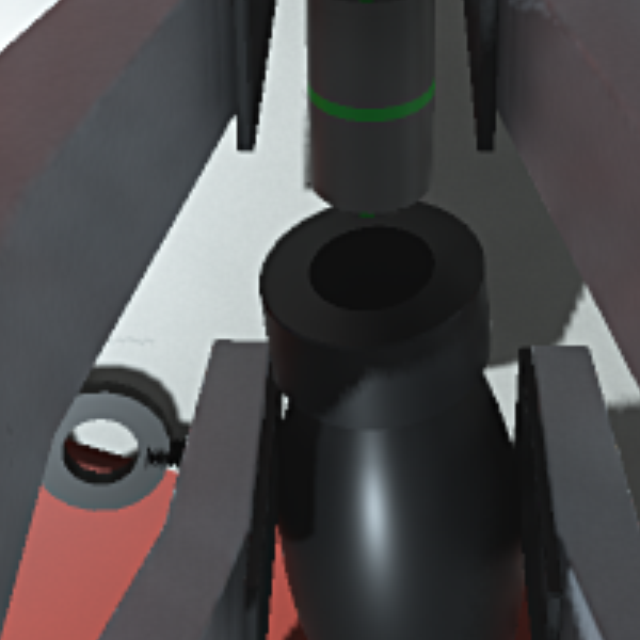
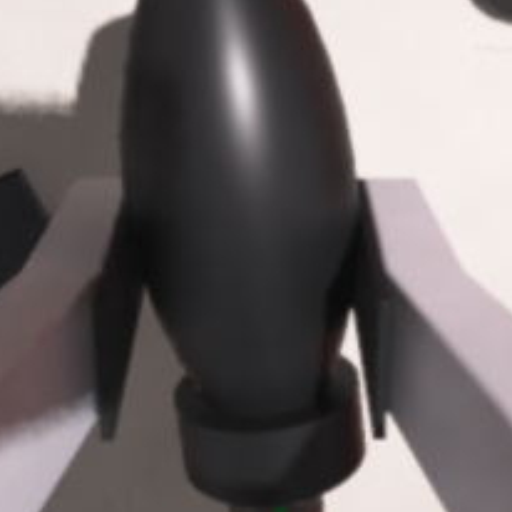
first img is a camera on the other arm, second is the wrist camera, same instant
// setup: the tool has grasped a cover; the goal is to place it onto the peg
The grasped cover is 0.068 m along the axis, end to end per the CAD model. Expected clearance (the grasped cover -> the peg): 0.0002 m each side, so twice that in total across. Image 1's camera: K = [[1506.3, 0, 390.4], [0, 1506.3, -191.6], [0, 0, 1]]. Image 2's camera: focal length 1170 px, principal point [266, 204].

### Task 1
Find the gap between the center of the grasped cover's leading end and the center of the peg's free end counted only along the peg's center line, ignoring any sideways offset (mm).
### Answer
8.1 mm
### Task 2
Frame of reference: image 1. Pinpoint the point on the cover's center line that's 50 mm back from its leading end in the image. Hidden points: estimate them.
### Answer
[409, 584]
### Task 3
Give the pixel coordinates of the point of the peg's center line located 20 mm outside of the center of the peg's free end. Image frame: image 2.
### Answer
[273, 371]
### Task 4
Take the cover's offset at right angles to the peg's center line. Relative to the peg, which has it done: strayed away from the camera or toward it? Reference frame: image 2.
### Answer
toward
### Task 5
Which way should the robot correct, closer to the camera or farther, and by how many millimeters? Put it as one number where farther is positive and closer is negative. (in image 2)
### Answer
+2.9 mm
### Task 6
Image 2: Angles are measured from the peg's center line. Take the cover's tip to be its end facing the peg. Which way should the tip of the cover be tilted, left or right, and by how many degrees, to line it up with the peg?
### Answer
Left, 5 degrees
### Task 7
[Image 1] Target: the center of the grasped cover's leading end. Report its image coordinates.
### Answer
[371, 267]
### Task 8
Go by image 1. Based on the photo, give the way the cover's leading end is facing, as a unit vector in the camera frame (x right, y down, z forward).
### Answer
[-0.09, -0.92, -0.38]
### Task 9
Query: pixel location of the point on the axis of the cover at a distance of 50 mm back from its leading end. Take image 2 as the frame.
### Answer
[231, 114]
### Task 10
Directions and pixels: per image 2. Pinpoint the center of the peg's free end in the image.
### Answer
[276, 491]
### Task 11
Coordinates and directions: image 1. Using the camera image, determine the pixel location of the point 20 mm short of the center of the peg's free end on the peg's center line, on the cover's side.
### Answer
[372, 335]
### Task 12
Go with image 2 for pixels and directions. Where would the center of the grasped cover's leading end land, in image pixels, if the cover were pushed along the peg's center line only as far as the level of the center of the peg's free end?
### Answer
[276, 503]
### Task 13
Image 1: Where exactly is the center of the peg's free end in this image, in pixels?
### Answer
[371, 191]
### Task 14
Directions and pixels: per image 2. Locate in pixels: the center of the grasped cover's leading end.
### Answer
[275, 455]
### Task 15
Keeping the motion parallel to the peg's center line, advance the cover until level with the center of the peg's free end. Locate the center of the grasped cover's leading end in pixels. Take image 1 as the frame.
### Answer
[371, 206]
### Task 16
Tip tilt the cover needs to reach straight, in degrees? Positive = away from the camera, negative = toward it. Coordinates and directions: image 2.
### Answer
+3°
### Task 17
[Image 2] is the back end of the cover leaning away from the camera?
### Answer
yes
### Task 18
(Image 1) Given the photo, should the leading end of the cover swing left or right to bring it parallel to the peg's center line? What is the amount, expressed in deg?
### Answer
right, 5°
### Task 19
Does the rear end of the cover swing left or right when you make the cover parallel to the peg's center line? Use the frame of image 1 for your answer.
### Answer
left
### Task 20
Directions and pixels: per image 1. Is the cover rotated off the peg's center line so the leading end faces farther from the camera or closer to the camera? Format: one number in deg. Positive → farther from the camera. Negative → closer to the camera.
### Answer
-2
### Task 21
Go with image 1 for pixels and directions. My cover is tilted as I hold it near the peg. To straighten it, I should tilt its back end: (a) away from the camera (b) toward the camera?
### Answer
b
